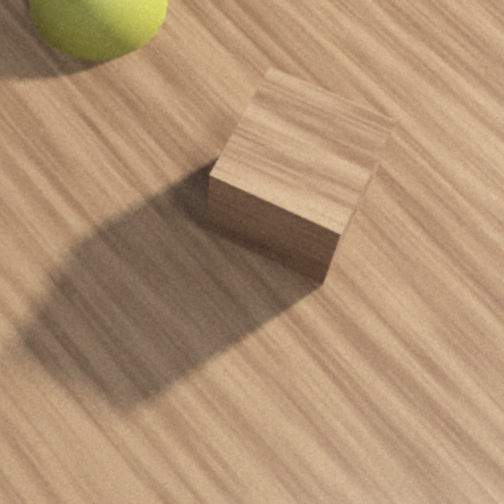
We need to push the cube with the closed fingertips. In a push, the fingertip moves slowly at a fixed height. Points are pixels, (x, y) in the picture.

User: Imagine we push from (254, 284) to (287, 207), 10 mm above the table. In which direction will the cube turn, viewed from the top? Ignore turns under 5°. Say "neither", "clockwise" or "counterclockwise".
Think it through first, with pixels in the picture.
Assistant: In the picture, it goes mostly up.
The center of mass is at (297, 178). Projected to the push's height, it's at (293, 196).
The push's line passes through the center of mass.
Pushing up, through the center of mass, slides it with almost no turn.
Answer: neither
